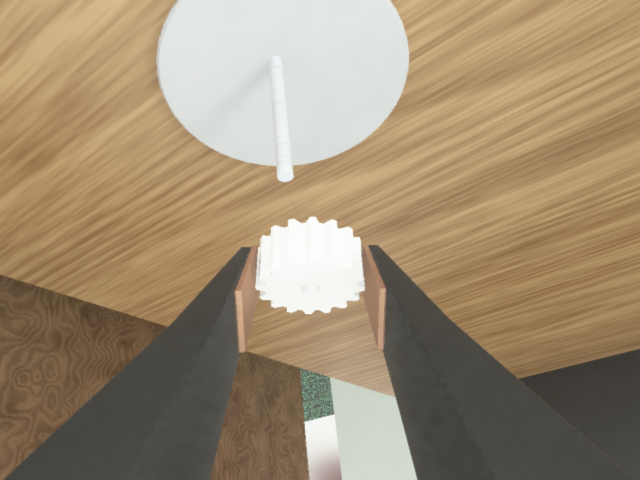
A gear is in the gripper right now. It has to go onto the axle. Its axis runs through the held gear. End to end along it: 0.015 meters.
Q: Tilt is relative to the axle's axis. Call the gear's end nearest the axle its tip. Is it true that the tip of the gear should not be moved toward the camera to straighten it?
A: No
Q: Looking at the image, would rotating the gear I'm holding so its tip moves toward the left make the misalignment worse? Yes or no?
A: No
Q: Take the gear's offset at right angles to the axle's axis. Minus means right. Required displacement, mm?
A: 5.9 mm
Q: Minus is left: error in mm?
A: 5.9 mm
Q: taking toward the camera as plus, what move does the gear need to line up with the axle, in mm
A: +12.4 mm
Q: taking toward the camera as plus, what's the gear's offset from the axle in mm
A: -12.4 mm
